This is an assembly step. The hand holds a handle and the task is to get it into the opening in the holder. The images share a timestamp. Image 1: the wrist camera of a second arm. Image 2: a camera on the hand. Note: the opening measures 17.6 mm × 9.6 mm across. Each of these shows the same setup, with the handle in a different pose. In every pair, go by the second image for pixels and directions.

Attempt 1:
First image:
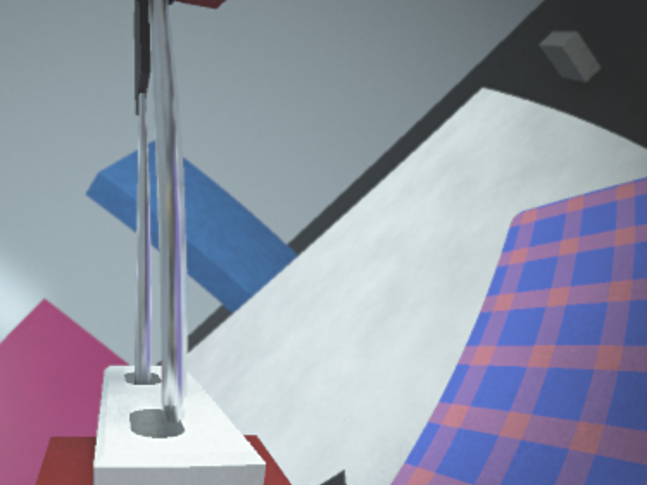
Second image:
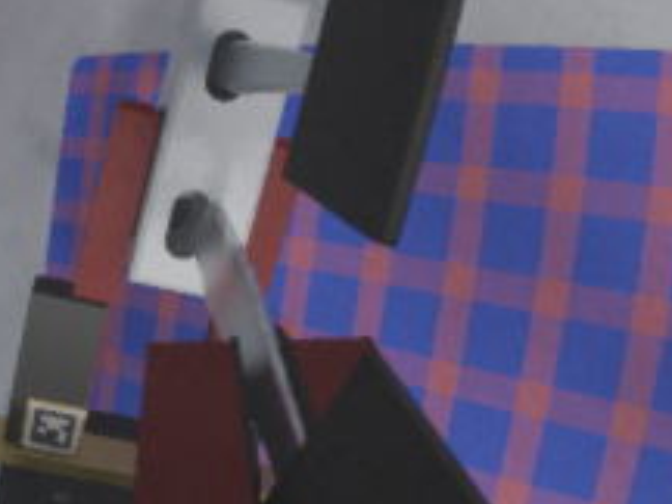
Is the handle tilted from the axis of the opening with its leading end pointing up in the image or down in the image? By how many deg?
up, 1°
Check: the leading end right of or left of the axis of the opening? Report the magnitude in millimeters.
right, 4.3 mm
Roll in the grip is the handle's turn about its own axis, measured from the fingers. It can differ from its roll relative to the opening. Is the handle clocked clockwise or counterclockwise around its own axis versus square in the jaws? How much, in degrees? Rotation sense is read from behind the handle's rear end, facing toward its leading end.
clockwise, 30°
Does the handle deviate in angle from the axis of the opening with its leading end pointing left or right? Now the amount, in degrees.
right, 2°
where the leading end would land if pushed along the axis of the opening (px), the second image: (205, 219)

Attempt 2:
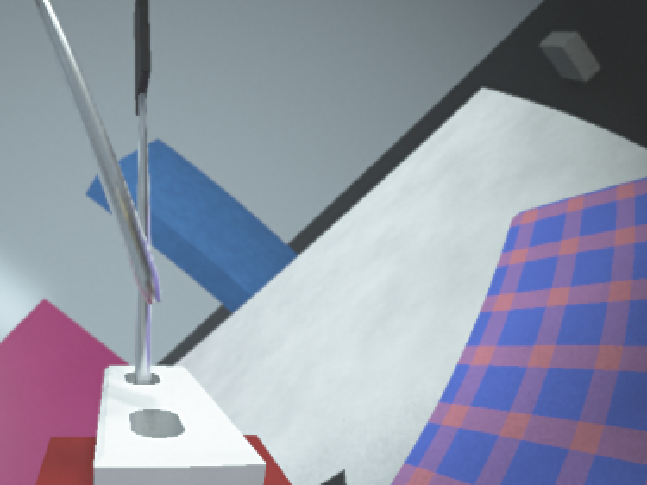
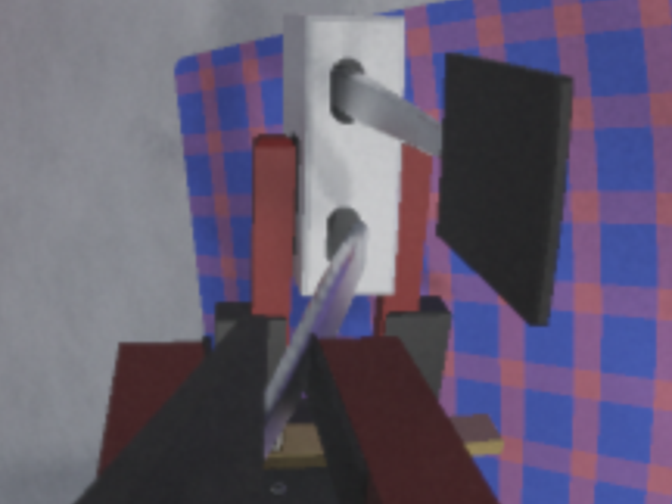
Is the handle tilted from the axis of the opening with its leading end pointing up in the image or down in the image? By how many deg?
down, 5°
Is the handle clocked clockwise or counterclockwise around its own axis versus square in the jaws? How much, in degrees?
clockwise, 1°
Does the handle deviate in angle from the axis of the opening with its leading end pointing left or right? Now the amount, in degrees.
right, 18°
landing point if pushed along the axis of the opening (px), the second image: (343, 219)

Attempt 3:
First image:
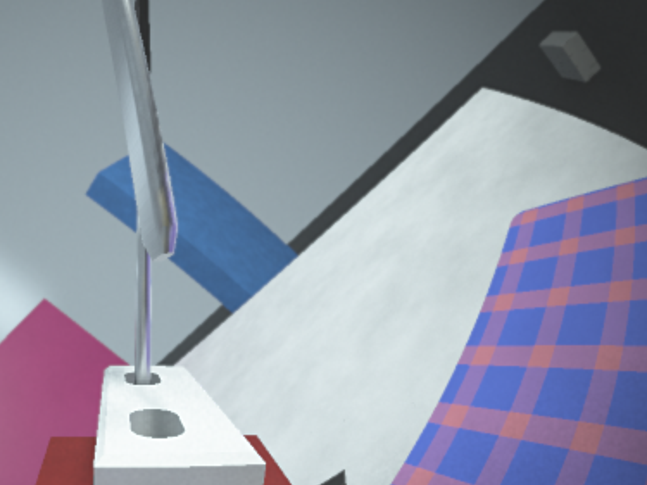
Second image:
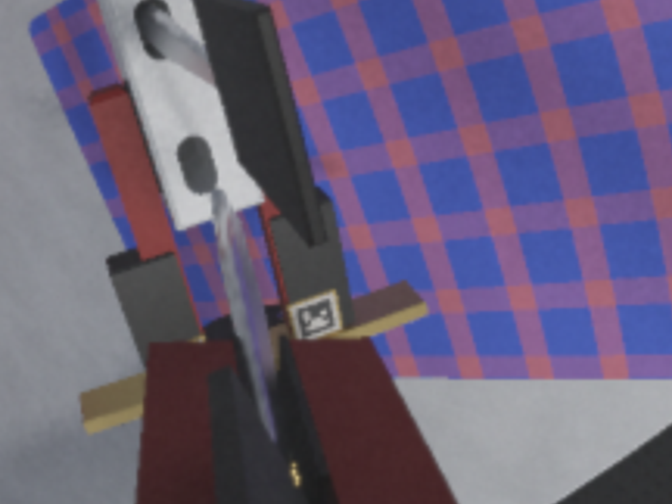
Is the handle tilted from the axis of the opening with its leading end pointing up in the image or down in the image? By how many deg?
down, 4°
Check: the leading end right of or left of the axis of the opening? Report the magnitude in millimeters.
right, 1.1 mm
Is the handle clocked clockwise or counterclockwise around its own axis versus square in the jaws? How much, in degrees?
counterclockwise, 27°
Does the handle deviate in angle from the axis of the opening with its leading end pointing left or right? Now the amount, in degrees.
right, 9°
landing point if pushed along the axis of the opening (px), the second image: (201, 172)

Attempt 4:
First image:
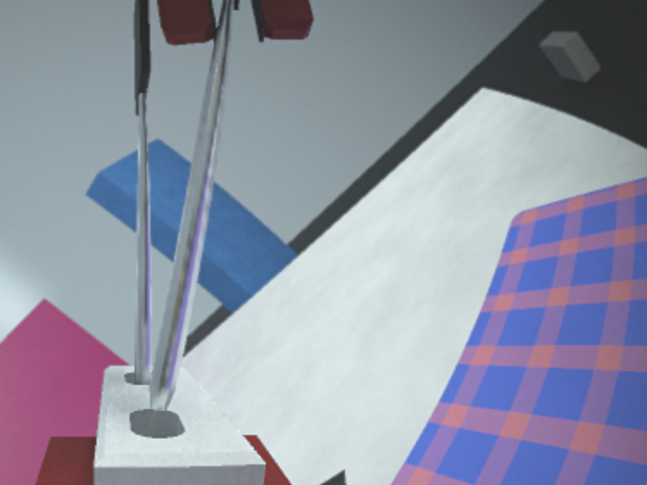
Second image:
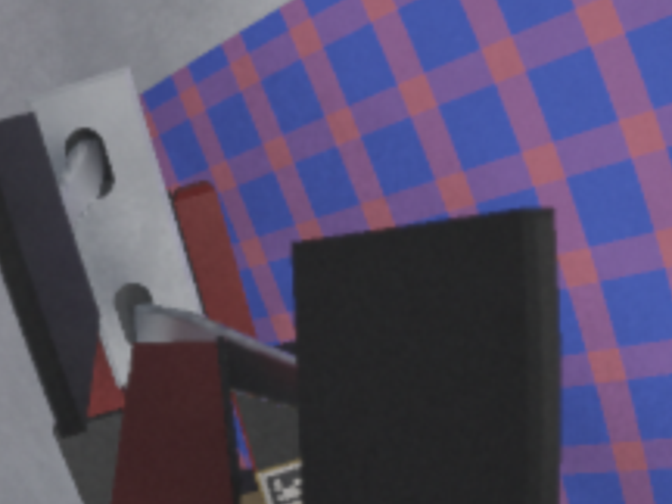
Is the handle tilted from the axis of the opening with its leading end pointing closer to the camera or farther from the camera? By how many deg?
farther, 14°
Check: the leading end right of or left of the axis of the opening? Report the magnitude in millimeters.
right, 0.7 mm
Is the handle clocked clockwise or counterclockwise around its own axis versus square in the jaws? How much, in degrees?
counterclockwise, 2°
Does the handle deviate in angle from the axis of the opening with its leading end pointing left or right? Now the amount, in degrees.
left, 8°
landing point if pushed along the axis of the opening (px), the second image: (141, 322)

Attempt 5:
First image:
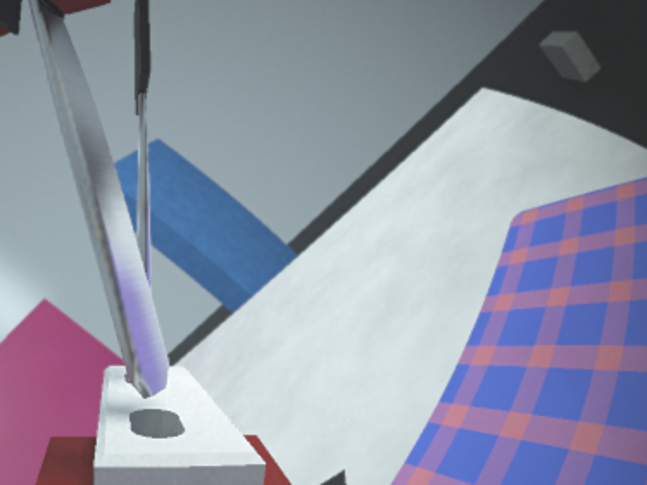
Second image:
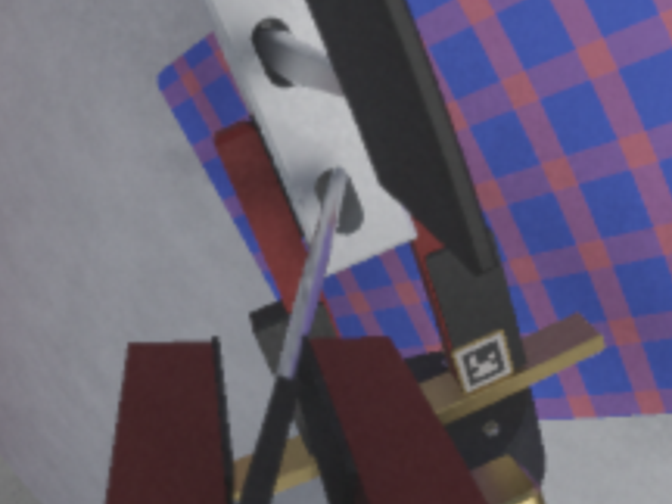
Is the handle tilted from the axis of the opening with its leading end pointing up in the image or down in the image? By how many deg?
up, 4°
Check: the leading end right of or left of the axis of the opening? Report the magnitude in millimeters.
left, 2.0 mm
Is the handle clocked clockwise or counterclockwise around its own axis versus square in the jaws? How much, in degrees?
clockwise, 12°
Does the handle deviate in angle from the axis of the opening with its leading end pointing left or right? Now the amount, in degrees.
right, 15°
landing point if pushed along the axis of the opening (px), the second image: (332, 182)

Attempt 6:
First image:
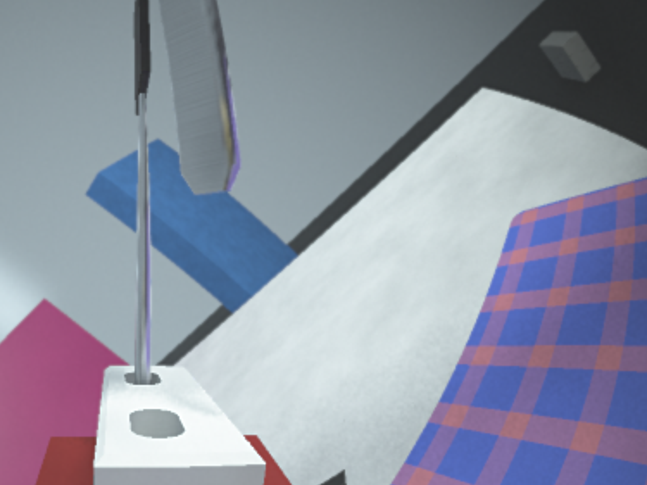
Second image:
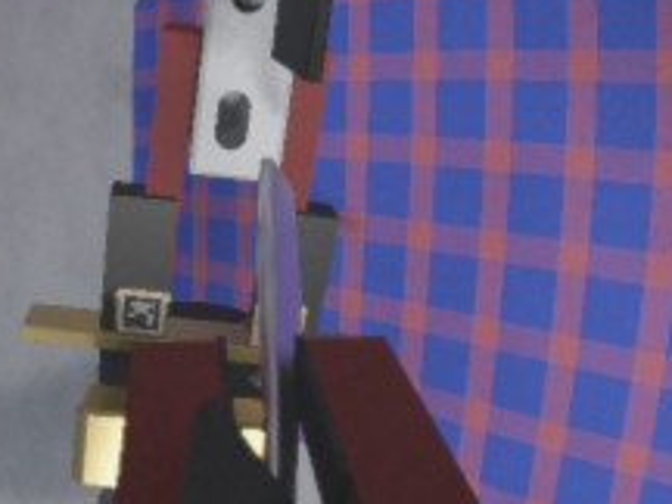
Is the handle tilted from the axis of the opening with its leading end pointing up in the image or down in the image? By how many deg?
up, 5°
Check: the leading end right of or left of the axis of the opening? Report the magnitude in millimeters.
right, 7.8 mm
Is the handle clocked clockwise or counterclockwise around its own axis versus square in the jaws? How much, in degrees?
counterclockwise, 32°
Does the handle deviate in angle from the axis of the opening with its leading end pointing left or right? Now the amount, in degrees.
right, 6°
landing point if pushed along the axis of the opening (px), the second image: (259, 141)
